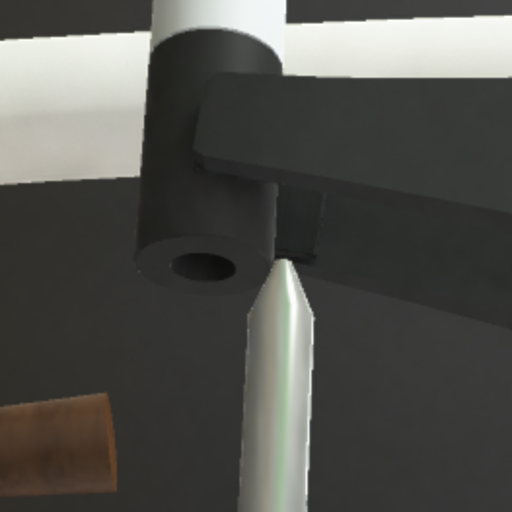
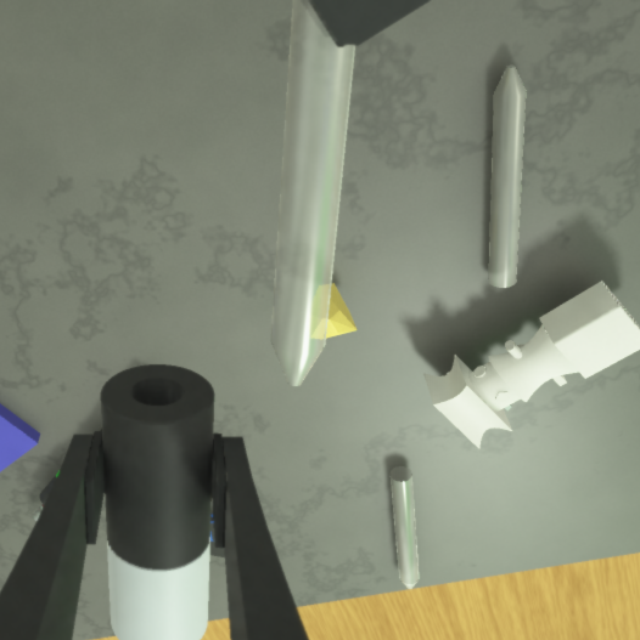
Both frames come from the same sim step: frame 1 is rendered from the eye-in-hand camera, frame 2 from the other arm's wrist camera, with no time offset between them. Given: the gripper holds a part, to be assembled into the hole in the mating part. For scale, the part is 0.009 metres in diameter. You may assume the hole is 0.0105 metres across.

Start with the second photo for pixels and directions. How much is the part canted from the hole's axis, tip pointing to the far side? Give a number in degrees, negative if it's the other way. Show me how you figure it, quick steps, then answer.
If it were straight, the part would be seen about 60° from end-on
It's seen about 60° from end-on
Its tail end leans 60 - 60 = 0°
Final answer: 0
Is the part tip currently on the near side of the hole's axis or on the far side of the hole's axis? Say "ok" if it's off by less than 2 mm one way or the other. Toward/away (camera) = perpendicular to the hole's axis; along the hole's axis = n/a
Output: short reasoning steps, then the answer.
The second photo: tip at (294, 382), hole at (157, 391)
The first photo: tip at (283, 262), hole at (203, 267)
Let g be the gap along the axis, d the offset away from the second photo's camera, and s the offset to the right in the second photo
s ≈ 24.8 mm
In the second photo it looks 1.4 mm out along the axis: 0.85 g + 0.52 d - 0.05 s = 1.4
In the first photo it looks 11.0 mm across the axis (right is positive): -1.0 d - 0.04 s = 11.0
Solving: g = 10.4 mm, d = -12.0 mm
Final answer: Near side
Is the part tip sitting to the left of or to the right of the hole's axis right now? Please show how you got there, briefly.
Tip at (294, 382), hole at (157, 391)
Gap along the axis ≈ 10.3 mm
Pushed straight in, it lands at (290, 432)
Its miss has a component of 134.0 px right
Scale that way ≈ 5.41 px/mm
Offset = 134.0 / 5.41 = 24.8 mm
Final answer: Right
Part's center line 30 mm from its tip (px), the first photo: (274, 470)
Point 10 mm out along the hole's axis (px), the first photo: (199, 326)
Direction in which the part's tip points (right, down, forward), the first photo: [0.05, -0.97, 0.24]
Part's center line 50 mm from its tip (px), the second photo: (319, 84)
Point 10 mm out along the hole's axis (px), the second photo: (156, 346)
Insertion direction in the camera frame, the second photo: [0.03, 0.89, 0.45]
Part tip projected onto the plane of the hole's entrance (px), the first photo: (286, 195)
